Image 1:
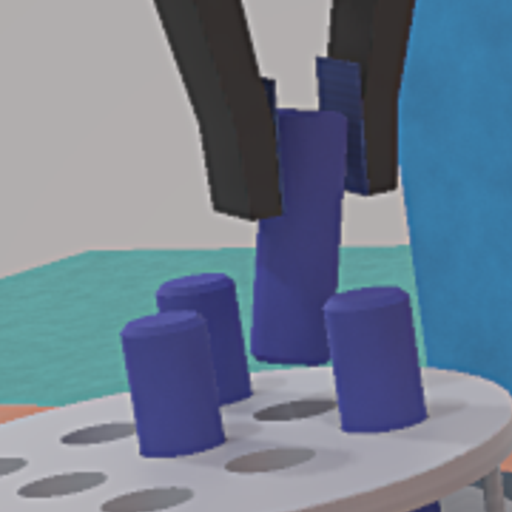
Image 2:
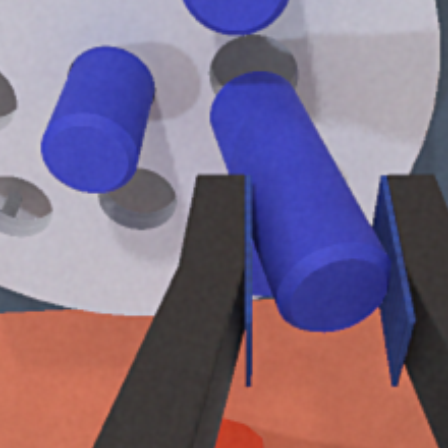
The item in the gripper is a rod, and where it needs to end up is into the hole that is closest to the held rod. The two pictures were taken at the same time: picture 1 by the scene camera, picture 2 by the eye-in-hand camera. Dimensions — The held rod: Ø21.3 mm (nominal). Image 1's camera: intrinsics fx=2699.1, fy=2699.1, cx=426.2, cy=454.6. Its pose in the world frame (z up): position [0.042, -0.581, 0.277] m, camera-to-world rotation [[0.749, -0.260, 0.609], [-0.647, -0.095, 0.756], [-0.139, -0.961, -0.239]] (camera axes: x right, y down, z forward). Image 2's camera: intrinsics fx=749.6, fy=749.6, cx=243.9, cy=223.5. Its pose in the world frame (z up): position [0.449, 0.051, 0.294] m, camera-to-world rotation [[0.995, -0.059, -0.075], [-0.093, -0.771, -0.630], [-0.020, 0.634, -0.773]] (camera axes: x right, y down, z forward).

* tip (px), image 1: [291, 362]
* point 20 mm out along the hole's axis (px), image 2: [252, 118]
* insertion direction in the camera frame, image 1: [0.14, 0.96, 0.24]
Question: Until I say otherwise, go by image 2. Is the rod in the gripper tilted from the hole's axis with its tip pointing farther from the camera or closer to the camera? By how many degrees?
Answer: 0°
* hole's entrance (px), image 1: [295, 410]
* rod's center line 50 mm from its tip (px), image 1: [303, 165]
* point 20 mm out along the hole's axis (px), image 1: [283, 334]
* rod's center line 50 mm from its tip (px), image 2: [315, 245]
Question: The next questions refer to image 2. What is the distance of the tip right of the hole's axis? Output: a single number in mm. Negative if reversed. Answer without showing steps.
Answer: -0.1
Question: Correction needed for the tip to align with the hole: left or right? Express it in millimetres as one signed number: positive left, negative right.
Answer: -0.1
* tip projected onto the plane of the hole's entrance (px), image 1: [298, 410]
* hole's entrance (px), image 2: [253, 76]
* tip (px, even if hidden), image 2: [252, 108]
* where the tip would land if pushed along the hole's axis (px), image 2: [253, 81]
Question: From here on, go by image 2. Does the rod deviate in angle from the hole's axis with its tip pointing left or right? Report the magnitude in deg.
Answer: left, 14°
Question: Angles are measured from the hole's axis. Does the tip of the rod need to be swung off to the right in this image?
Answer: Yes.
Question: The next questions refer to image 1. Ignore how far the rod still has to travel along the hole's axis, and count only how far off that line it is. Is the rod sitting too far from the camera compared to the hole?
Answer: No
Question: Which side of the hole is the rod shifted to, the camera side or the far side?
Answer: The camera side, 1.4 mm.
